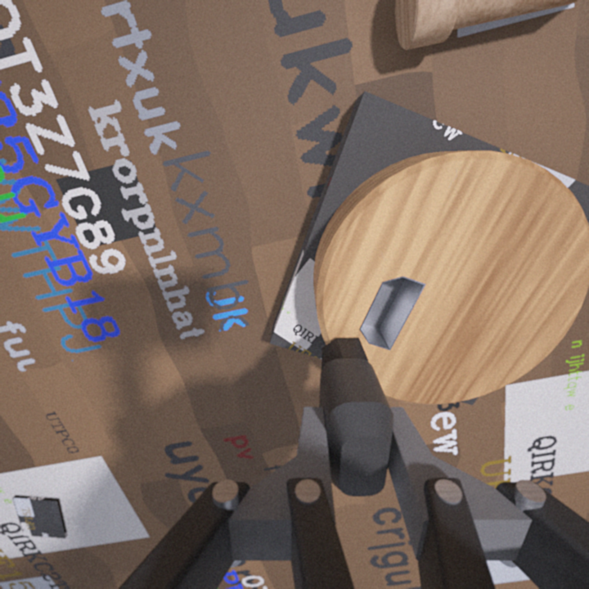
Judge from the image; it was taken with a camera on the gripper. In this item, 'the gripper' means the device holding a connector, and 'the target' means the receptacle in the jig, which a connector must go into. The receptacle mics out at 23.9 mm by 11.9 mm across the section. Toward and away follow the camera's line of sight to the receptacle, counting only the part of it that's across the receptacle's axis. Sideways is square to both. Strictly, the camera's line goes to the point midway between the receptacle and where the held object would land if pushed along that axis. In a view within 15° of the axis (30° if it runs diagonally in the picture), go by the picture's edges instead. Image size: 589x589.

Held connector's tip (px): (338, 369)
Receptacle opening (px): (388, 312)
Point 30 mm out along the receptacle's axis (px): (422, 368)
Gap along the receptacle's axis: 2 mm
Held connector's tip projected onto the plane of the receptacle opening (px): (338, 366)
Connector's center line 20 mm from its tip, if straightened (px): (347, 411)
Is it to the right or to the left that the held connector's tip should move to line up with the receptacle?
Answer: Right
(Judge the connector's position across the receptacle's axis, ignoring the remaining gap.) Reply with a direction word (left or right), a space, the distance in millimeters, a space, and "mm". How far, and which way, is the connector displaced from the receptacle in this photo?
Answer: left 21 mm
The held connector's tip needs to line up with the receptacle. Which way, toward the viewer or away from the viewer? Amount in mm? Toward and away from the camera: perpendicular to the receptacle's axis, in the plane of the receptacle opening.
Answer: 13 mm toward
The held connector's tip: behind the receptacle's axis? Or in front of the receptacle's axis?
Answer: Behind
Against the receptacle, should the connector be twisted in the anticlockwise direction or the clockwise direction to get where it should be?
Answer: clockwise
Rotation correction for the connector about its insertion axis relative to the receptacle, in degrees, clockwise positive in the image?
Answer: +20
